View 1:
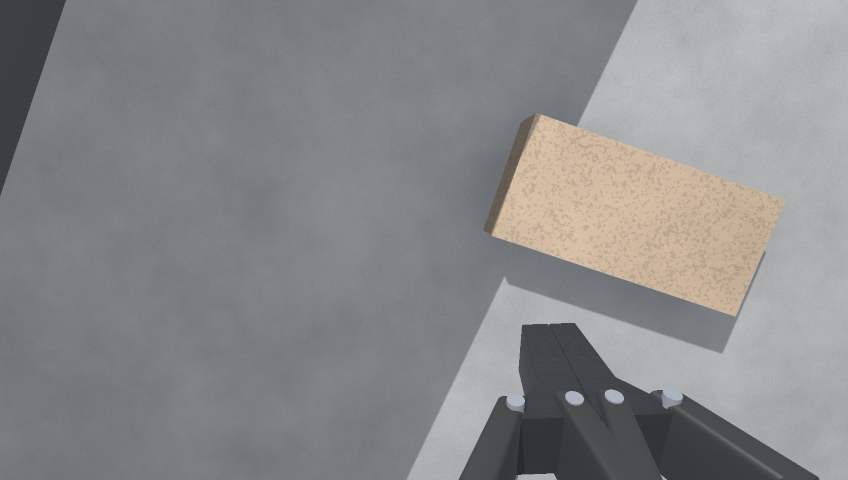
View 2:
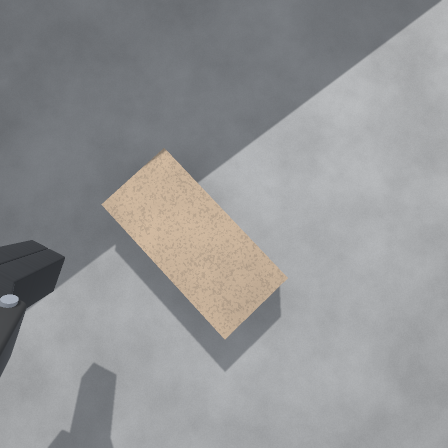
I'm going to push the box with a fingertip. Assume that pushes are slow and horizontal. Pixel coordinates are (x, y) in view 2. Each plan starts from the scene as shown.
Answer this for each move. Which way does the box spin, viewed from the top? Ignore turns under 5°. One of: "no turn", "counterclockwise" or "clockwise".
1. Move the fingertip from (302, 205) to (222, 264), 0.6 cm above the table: clockwise
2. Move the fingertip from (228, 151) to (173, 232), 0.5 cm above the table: counterclockwise
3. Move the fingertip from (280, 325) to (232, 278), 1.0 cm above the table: no turn
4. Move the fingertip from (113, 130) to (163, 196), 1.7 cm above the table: no turn
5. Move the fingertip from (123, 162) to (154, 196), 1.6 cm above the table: no turn
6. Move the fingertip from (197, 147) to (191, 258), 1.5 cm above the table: counterclockwise
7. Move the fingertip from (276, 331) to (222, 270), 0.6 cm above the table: no turn
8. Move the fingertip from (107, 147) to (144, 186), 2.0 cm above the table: no turn
